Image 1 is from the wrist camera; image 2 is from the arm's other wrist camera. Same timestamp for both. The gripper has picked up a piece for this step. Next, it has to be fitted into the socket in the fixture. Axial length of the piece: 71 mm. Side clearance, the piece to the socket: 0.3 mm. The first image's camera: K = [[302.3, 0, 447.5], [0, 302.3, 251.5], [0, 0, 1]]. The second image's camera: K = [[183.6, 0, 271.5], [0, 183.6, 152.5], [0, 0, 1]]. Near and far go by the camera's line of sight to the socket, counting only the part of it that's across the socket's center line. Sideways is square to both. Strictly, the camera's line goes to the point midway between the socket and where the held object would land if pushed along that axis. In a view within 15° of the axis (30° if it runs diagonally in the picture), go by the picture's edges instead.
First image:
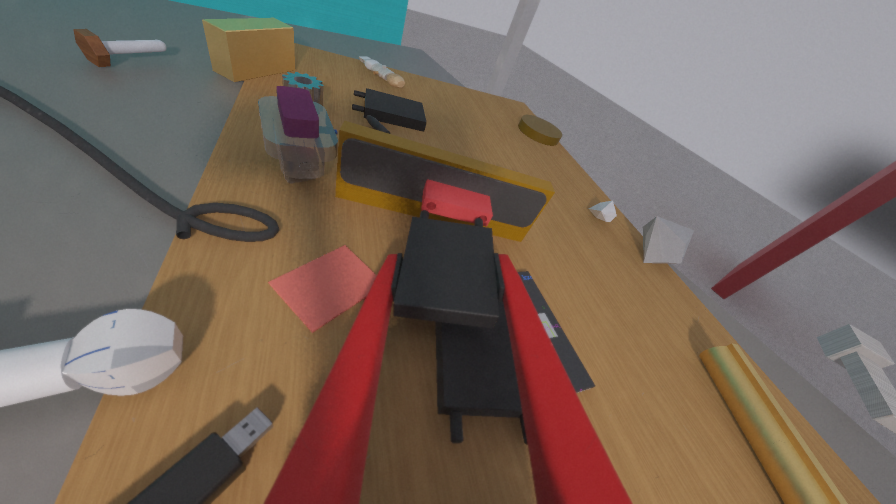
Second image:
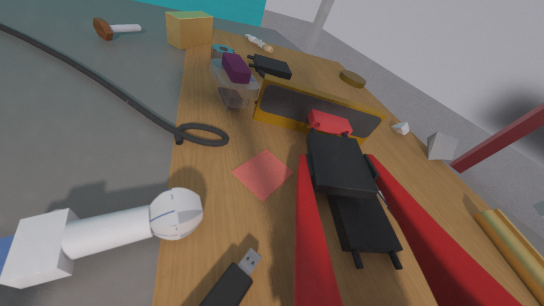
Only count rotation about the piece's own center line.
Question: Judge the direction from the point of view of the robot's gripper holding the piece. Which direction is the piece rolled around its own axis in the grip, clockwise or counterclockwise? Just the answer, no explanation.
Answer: clockwise
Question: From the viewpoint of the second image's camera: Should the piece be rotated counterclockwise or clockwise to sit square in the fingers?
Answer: counterclockwise
